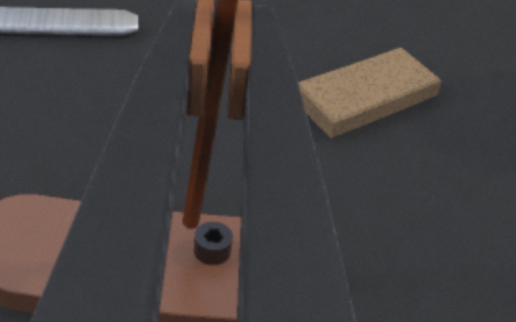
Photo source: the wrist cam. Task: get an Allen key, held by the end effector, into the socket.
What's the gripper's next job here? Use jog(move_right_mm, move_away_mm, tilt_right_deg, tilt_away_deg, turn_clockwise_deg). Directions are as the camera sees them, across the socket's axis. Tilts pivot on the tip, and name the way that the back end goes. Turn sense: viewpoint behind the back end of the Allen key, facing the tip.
jog(4.5, 0.1, -4, 1, 14)
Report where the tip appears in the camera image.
(190, 223)
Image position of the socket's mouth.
(213, 235)
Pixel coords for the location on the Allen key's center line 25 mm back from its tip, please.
(206, 129)
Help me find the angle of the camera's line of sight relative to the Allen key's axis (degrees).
40
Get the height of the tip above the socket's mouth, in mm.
3.1
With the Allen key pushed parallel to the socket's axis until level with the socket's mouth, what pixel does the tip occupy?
(189, 233)
